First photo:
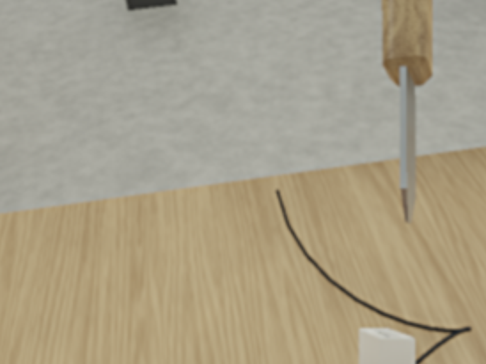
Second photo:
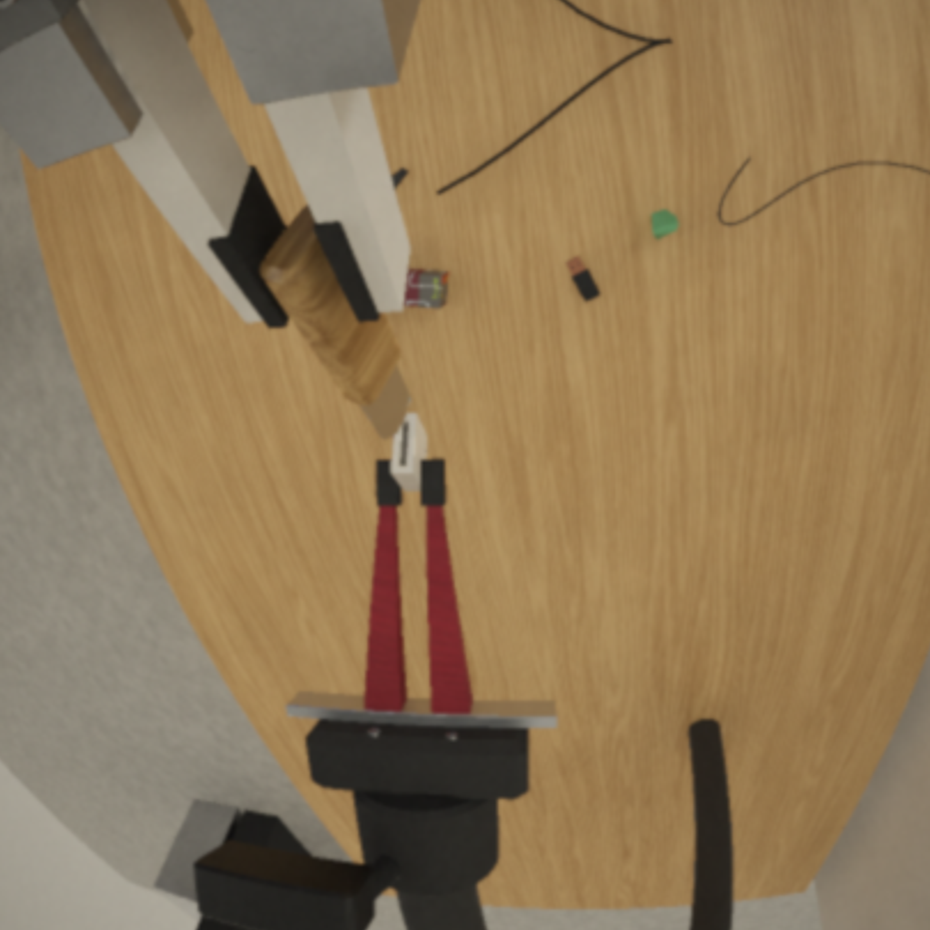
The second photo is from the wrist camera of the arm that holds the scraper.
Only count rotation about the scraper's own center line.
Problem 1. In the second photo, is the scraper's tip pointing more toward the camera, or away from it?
Away
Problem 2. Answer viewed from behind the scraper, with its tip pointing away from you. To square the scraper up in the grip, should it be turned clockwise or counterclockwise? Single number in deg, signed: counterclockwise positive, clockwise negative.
+24
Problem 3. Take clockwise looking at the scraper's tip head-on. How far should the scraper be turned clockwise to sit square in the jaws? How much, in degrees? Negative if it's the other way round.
+24
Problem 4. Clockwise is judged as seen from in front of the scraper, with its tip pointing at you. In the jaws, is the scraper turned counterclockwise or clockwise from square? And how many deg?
24° counterclockwise
